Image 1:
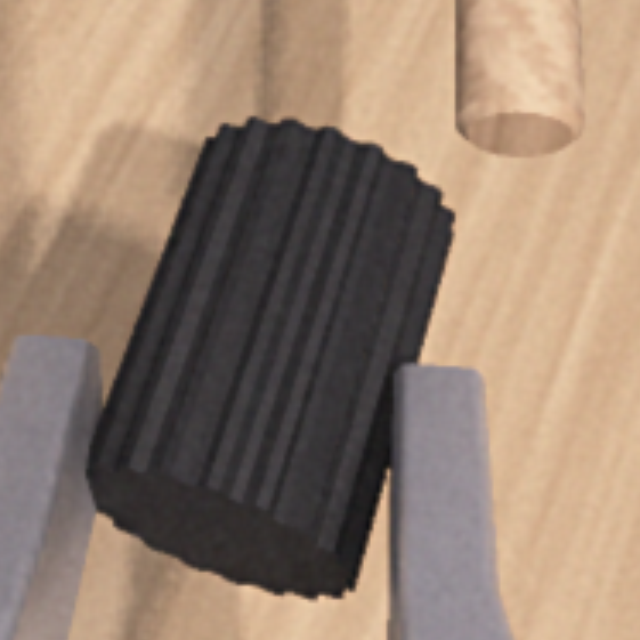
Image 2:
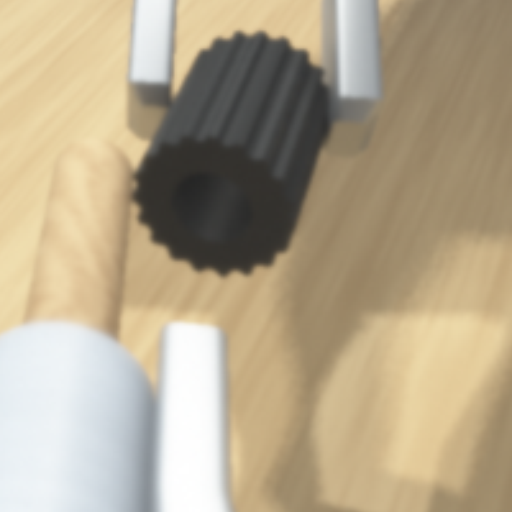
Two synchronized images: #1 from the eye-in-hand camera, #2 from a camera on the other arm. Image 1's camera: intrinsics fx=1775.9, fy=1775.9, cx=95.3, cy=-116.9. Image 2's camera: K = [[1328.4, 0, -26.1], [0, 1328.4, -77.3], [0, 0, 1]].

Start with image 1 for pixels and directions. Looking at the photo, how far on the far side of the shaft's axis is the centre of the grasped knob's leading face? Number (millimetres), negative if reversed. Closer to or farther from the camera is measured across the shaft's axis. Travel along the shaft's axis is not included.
4.1
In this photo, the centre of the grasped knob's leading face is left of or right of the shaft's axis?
Left
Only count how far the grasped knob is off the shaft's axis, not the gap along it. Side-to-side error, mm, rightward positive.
-11.7 mm
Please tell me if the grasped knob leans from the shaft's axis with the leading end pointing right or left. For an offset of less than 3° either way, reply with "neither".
Right
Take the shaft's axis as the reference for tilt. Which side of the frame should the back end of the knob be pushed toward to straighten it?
Right
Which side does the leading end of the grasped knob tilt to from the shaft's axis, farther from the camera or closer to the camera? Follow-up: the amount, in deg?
4° farther
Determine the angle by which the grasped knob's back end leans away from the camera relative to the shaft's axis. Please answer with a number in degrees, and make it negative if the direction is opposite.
-4
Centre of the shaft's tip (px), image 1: [519, 135]
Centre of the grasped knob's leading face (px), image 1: [326, 190]
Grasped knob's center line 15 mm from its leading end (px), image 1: [254, 410]
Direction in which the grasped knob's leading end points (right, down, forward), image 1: [0.35, -0.76, 0.54]
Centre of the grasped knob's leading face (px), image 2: [211, 207]
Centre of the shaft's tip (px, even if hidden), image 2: [94, 169]
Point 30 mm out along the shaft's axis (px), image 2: [113, 38]
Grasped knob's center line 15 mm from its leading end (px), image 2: [244, 129]
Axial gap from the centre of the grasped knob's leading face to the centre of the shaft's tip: 2.4 mm
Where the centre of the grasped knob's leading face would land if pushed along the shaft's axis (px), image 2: [211, 220]
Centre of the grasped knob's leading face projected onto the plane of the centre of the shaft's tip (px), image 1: [328, 156]
